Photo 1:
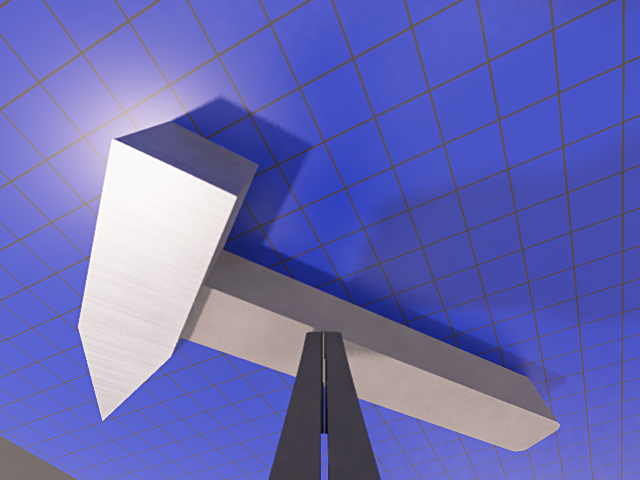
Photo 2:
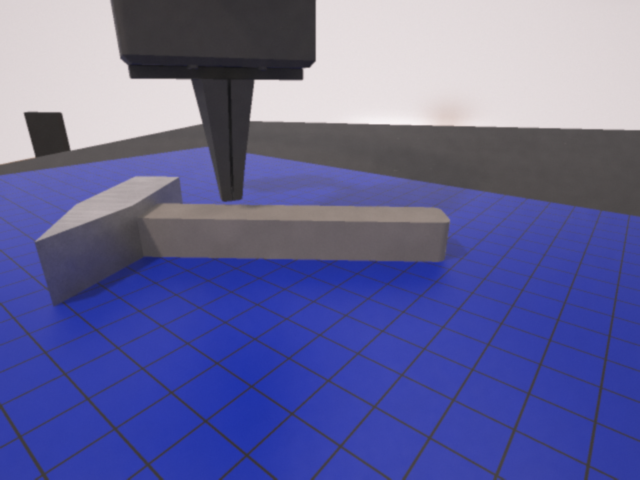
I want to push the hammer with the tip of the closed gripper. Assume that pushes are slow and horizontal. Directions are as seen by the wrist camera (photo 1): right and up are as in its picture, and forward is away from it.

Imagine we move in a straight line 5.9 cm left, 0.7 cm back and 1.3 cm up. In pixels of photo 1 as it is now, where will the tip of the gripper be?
[142, 301]

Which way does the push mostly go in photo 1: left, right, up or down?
left

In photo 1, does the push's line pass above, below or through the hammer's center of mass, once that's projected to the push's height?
Through it

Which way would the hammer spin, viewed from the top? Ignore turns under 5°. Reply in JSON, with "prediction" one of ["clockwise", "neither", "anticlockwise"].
{"prediction": "neither"}

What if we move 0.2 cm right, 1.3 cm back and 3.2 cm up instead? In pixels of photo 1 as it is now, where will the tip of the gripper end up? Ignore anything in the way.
[329, 244]

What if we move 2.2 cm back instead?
[324, 359]

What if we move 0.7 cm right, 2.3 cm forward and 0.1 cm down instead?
[340, 321]

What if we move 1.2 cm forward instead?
[323, 325]
